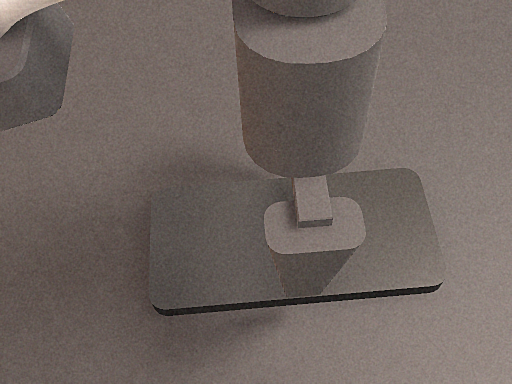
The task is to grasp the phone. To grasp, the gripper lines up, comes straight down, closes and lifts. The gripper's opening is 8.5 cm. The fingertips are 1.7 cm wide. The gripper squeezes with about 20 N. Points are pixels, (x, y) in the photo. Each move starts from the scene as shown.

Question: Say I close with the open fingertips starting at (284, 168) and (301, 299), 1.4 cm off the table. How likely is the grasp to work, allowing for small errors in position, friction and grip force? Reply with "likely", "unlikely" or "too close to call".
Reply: unlikely

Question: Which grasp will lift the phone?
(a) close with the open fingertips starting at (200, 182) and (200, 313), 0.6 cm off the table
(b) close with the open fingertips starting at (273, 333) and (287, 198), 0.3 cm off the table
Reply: (a)

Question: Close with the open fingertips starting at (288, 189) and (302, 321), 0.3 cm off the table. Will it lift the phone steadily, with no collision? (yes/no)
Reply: no
